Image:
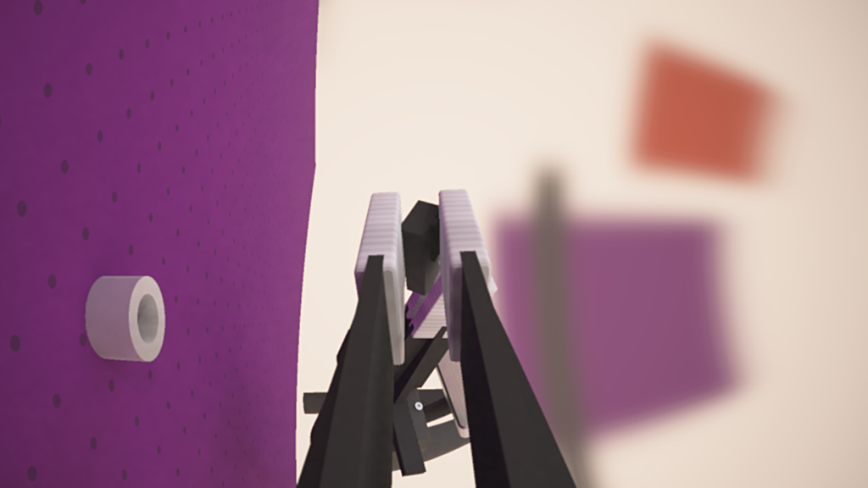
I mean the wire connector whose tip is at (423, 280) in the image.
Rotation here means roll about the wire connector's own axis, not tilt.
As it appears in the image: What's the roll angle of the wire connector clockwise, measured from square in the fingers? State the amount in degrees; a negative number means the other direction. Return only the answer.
26
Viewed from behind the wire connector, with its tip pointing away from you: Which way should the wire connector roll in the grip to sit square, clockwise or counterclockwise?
Counterclockwise
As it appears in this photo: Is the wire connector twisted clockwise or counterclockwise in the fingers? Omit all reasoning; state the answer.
Clockwise
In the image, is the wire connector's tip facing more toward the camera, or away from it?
Away
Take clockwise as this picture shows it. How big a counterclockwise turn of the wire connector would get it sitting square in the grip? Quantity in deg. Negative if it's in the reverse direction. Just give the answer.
26
